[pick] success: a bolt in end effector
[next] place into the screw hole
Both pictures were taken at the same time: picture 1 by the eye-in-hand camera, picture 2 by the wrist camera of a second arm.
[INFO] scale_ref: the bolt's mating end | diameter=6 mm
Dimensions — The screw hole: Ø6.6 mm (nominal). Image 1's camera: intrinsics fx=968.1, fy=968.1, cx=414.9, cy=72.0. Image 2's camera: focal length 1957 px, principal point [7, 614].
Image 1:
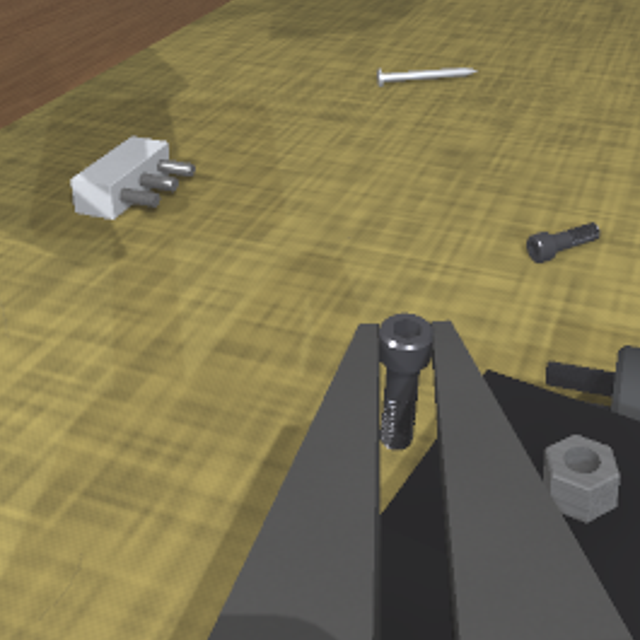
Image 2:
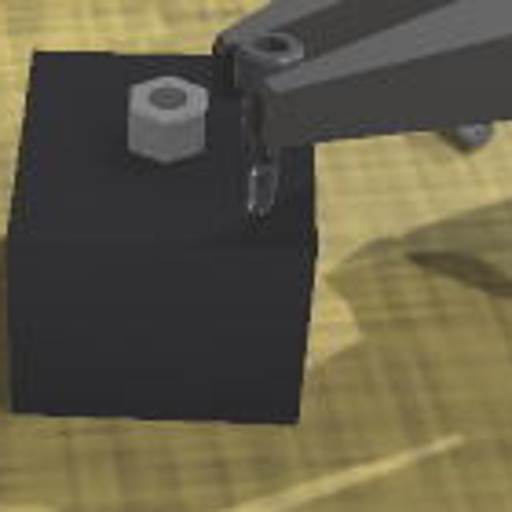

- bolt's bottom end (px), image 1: [396, 438]
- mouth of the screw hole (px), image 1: [582, 460]
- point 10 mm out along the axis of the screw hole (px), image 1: [586, 414]
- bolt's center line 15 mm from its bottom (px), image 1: [402, 374]
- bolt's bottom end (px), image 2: [253, 204]
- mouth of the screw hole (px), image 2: [167, 98]
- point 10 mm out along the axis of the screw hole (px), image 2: [170, 41]
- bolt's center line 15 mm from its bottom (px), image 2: [263, 110]
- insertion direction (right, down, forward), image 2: [0.02, 0.68, 0.74]
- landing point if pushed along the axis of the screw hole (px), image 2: [252, 215]
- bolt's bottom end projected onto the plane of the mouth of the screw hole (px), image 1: [396, 447]
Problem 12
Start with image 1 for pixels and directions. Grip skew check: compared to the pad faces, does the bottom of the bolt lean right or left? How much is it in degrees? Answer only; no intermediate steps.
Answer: 5.9° left
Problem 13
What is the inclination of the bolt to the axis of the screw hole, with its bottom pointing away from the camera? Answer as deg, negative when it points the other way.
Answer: 3.6
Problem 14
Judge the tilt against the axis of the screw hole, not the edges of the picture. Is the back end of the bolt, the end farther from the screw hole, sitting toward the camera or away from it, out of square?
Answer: Toward the camera
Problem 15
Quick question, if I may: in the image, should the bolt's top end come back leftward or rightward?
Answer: It should come back 4.4° leftward.
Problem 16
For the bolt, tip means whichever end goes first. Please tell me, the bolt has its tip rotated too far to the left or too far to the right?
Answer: Too far to the left.
